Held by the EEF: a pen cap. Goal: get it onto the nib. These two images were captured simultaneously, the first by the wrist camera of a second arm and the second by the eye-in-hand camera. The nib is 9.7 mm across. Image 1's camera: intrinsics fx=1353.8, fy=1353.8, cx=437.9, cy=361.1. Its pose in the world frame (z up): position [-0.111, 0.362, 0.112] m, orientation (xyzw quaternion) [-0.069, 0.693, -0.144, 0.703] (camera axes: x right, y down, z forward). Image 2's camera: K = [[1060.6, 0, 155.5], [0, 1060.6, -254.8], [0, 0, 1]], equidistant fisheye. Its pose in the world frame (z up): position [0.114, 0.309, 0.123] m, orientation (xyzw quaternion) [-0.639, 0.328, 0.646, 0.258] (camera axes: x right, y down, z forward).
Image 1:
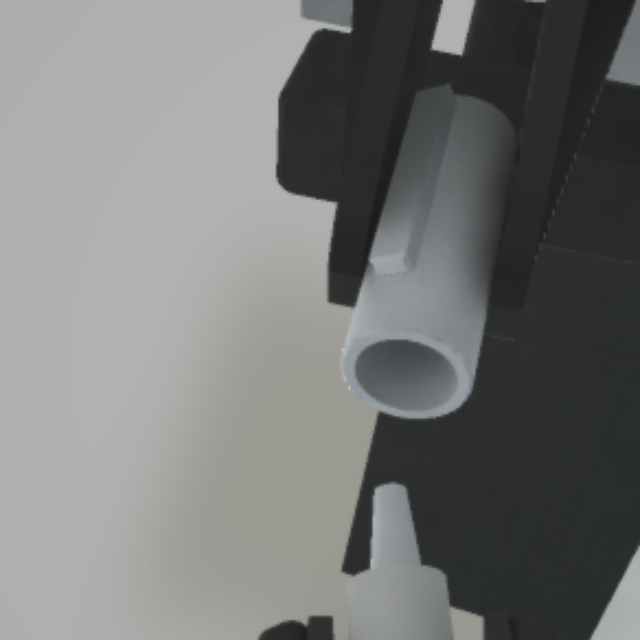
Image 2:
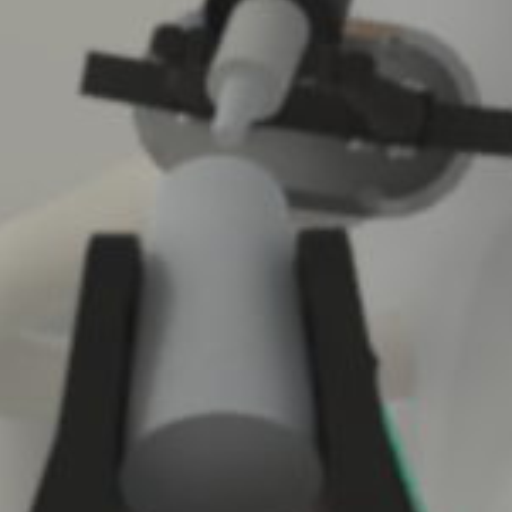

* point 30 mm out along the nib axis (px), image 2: (135, 346)
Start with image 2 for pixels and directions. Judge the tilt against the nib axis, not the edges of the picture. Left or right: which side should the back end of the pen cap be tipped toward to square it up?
Left
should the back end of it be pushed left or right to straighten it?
left
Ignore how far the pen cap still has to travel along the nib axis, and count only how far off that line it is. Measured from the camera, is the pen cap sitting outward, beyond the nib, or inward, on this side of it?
Inward
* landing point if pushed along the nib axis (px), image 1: (415, 490)
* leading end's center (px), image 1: (406, 376)
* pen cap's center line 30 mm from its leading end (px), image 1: (452, 180)
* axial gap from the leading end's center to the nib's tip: 12 mm
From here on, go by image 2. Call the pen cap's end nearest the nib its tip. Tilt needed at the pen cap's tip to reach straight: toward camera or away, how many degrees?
Toward, 16.6°
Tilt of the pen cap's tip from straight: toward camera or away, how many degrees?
Away, 16.6°
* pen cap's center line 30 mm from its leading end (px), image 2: (220, 416)
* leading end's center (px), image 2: (218, 213)
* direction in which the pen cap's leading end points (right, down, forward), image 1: [-0.16, 0.72, -0.67]
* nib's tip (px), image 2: (225, 137)
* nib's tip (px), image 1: (390, 490)
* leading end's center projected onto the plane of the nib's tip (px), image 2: (247, 138)
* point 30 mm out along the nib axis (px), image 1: (370, 222)
